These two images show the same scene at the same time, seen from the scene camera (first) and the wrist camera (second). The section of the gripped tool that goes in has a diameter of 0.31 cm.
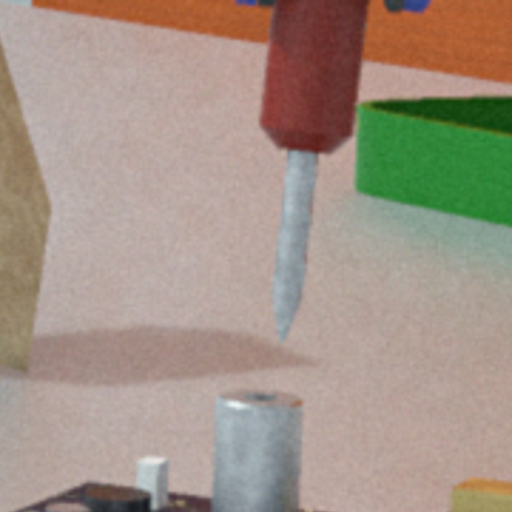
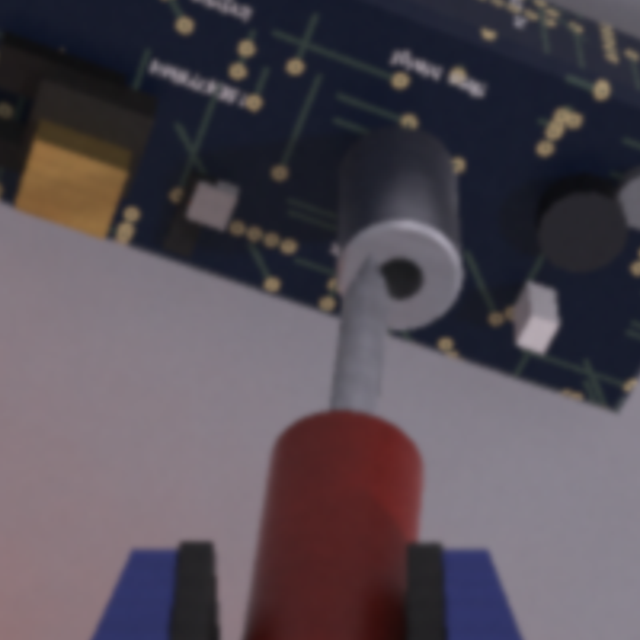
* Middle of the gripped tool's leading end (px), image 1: (281, 342)
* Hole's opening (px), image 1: (259, 397)
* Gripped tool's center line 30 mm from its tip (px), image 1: (316, 42)
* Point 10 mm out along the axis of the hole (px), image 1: (263, 301)
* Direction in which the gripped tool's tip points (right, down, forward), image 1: [-0.12, 0.98, 0.18]
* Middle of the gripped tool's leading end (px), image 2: (371, 256)
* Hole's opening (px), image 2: (399, 279)
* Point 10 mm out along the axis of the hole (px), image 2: (401, 357)
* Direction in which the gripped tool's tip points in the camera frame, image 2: [0.07, -0.76, 0.64]
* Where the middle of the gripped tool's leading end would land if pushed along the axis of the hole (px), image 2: (371, 204)
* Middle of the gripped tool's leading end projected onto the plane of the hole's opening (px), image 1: (278, 409)
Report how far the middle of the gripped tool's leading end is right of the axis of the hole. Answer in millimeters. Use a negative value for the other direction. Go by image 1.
2.0
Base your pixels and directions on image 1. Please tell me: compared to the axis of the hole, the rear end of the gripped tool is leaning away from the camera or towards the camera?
Away
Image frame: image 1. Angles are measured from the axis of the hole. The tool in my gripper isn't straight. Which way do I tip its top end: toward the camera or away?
Toward the camera.
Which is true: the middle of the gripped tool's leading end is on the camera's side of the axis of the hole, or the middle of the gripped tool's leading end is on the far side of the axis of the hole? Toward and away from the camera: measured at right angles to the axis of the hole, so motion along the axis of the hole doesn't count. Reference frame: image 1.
Camera's side
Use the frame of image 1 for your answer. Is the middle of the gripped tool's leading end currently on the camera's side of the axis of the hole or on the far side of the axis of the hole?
Camera's side
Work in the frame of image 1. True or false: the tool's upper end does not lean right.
false
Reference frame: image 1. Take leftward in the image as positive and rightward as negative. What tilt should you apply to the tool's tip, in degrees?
-4.3°
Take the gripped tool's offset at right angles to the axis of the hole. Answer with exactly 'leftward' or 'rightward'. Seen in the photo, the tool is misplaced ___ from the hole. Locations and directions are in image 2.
leftward
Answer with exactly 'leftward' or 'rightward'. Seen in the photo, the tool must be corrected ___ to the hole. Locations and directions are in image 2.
rightward
